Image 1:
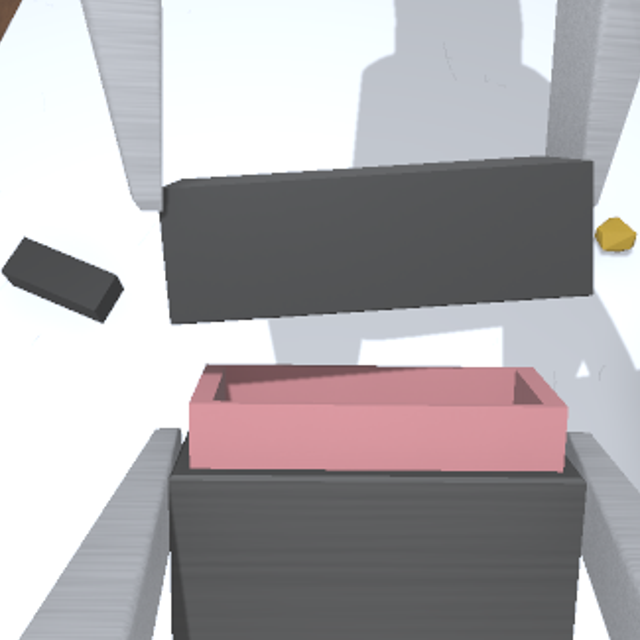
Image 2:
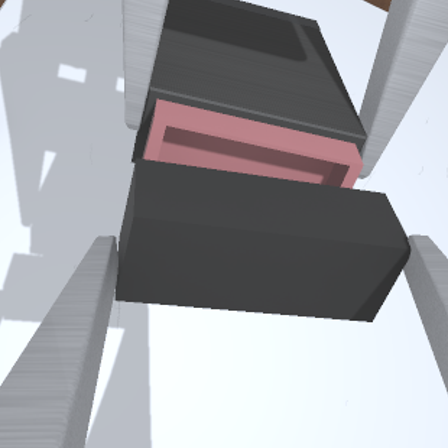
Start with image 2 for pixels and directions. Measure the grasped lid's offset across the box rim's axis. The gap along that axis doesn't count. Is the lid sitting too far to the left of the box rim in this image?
Yes
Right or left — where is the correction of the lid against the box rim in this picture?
Right
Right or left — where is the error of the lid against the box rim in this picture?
Left
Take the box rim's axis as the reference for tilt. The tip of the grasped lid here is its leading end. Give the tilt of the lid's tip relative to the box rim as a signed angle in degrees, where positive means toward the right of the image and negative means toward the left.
-4.0°
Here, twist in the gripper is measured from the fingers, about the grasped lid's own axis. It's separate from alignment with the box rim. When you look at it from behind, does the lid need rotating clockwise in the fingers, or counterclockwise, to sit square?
counterclockwise
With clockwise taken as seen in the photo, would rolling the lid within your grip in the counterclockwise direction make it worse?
No
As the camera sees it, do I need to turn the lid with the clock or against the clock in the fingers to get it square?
against
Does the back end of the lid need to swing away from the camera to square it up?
No
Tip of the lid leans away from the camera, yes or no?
No
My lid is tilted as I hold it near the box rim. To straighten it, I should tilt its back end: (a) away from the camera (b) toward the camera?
b
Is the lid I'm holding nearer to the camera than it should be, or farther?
It's farther than it should be.
